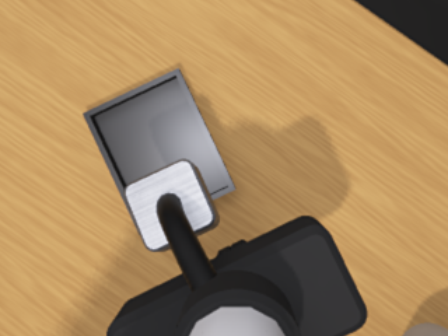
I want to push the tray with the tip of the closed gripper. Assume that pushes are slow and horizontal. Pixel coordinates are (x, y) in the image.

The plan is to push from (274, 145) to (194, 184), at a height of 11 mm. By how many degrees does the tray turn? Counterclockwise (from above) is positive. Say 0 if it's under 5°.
-26
